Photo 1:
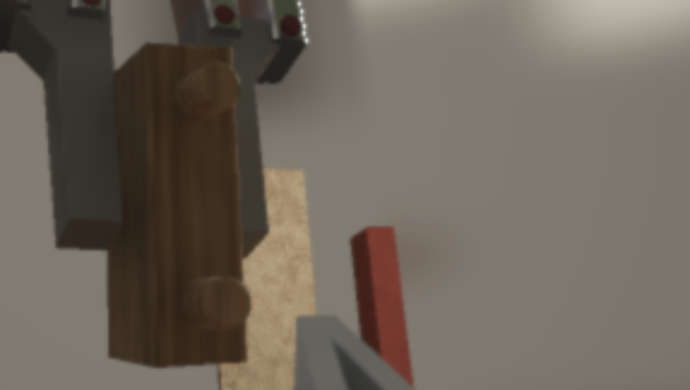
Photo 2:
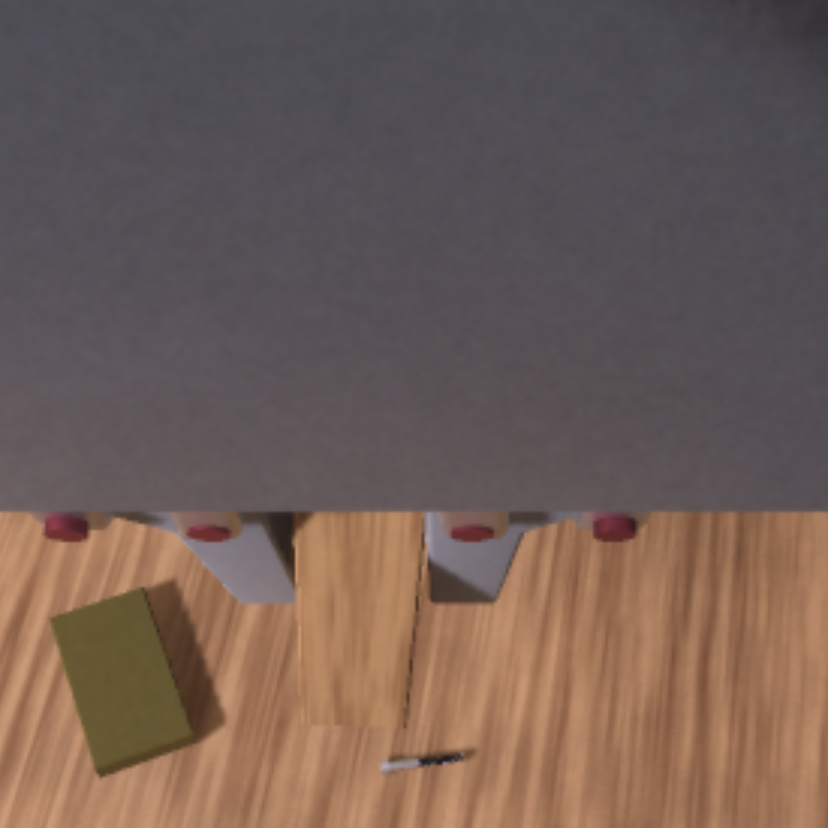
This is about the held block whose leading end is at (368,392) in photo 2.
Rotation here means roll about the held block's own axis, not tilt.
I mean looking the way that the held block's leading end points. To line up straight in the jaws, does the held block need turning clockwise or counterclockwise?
Counterclockwise
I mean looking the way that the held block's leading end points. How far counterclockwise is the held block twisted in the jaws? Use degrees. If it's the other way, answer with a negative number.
-4
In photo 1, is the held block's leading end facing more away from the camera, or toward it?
Toward
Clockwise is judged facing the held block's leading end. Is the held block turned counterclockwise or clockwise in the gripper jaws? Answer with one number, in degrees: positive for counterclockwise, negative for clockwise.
4
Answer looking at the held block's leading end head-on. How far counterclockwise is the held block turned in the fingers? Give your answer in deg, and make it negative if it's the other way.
4
